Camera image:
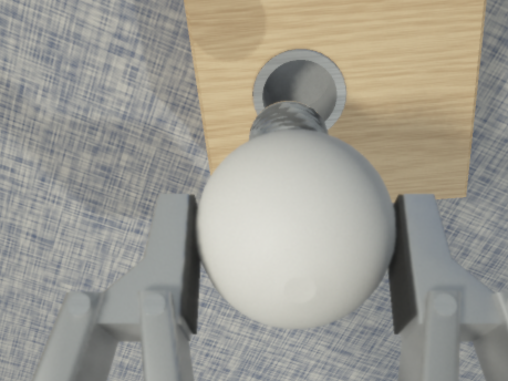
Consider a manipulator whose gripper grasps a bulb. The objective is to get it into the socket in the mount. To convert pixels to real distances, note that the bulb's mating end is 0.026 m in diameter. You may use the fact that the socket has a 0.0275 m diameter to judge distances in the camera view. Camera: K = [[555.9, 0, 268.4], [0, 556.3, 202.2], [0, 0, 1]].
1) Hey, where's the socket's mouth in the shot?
(299, 96)

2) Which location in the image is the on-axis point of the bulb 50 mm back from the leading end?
(294, 217)

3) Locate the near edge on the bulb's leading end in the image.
(284, 102)

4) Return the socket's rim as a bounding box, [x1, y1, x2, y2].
[262, 59, 336, 131]

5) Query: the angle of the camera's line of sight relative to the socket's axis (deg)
19°

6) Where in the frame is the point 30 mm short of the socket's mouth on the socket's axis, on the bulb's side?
(304, 127)

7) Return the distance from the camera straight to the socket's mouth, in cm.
20.9 cm

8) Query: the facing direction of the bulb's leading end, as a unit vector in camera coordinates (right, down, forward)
[0.00, -0.50, 0.87]

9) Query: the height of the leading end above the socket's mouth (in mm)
30 mm

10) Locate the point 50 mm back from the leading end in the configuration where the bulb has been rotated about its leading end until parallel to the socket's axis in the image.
(294, 217)

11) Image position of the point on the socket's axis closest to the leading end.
(304, 127)

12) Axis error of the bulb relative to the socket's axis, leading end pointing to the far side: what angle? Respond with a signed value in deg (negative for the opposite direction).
0

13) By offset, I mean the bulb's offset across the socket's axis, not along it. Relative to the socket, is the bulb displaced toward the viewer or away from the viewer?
Away from the viewer

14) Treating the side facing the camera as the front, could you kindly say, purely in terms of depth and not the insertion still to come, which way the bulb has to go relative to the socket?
Toward the front

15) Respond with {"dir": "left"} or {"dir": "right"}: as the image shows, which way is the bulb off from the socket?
{"dir": "left"}

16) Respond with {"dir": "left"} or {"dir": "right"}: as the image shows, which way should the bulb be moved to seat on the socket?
{"dir": "right"}

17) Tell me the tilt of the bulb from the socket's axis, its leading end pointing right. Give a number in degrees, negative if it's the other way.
0

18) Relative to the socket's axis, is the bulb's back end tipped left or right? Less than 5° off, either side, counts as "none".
none

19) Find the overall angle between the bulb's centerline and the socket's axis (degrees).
0°
